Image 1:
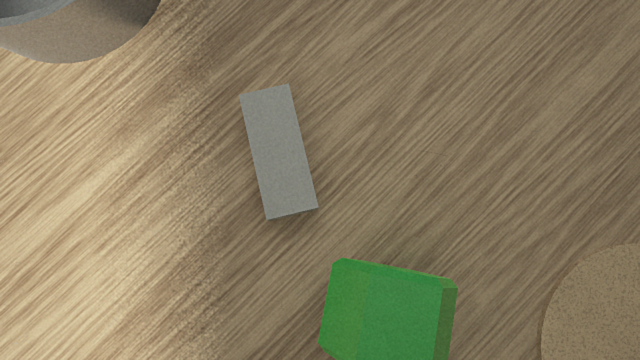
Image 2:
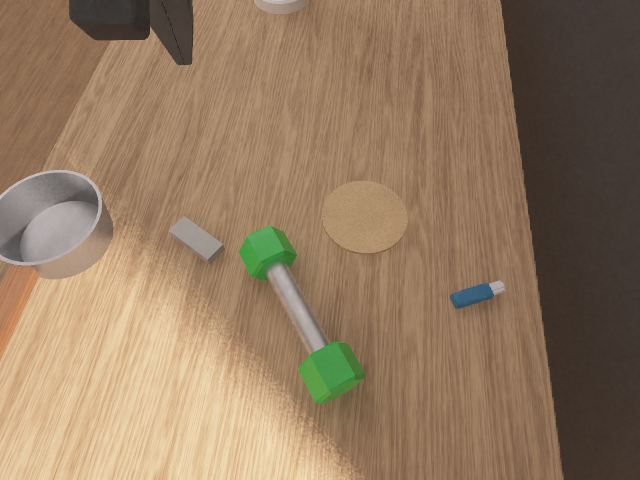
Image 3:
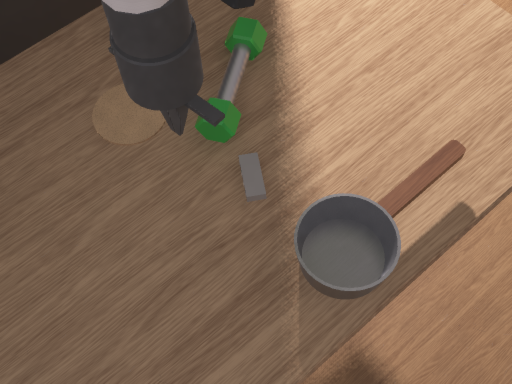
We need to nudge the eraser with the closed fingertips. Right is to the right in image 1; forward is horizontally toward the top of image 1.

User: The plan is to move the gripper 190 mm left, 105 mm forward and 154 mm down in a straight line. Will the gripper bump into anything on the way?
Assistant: Yes.
